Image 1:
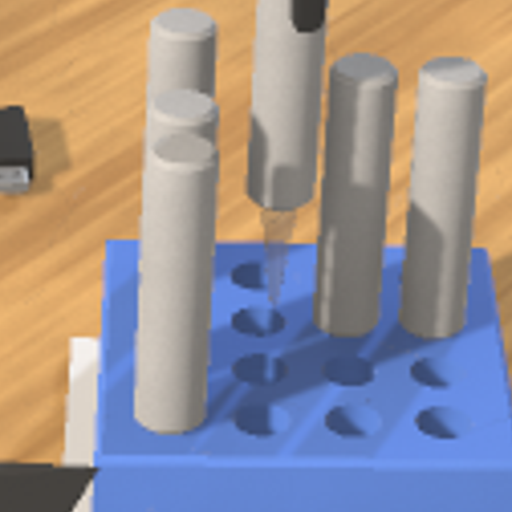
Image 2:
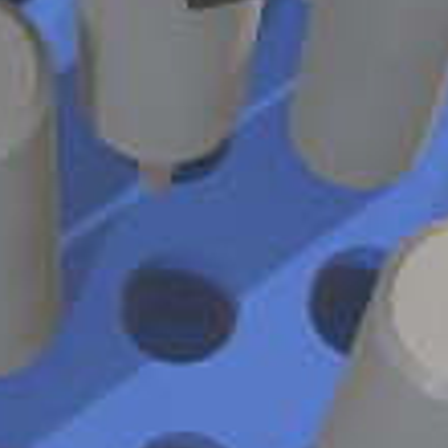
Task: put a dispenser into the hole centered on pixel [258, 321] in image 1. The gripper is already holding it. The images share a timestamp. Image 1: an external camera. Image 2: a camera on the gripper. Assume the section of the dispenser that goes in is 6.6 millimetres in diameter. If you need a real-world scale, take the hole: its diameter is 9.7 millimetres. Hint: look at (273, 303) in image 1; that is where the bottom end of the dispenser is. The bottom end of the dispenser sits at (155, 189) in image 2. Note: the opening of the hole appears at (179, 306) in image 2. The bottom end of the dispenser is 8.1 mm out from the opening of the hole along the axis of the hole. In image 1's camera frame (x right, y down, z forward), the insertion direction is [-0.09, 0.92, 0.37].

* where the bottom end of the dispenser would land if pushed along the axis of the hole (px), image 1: (270, 343)
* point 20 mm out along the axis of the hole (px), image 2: (189, 228)
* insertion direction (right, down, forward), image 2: [-0.04, 0.31, 0.95]
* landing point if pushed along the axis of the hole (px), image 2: (152, 222)
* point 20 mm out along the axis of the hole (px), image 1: (264, 222)
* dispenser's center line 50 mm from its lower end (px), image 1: (290, 45)
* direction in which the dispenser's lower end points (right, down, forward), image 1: [-0.09, 0.92, 0.37]

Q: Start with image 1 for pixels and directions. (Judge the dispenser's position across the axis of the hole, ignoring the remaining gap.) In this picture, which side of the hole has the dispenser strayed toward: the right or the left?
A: It has strayed toward the right.

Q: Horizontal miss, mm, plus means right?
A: 2.4 mm

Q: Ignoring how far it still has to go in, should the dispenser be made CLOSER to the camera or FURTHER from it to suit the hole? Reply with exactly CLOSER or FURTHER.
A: FURTHER

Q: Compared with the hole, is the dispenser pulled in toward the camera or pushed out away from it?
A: Pulled in
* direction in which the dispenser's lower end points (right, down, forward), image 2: [-0.04, 0.31, 0.95]
